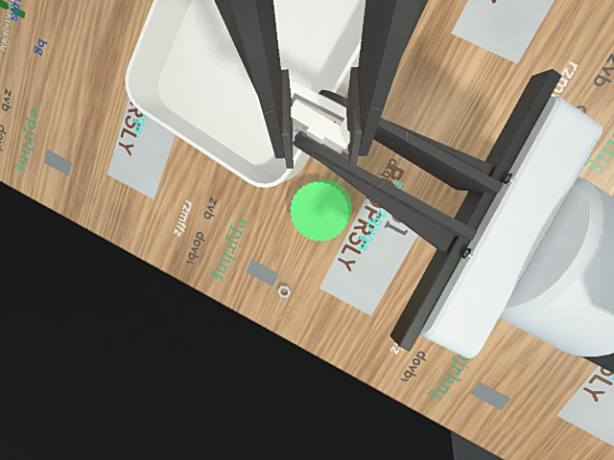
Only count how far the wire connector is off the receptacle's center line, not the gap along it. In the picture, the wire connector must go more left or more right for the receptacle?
More left

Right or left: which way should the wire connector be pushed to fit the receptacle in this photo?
It should be pushed to the left.

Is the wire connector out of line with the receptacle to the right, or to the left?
right

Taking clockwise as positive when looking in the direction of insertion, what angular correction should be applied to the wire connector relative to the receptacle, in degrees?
-3°

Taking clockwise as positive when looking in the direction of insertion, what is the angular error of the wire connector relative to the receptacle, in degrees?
3°

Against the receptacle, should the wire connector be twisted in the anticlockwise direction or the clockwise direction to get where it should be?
anticlockwise

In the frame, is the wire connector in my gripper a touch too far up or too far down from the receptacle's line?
down

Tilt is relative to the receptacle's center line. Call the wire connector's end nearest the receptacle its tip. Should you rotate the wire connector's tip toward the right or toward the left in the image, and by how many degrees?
Toward the right, 4°

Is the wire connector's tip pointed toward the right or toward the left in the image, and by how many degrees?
Toward the left, 4°

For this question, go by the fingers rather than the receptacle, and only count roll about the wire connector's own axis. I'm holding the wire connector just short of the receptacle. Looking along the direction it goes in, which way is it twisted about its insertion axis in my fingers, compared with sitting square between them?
Clockwise
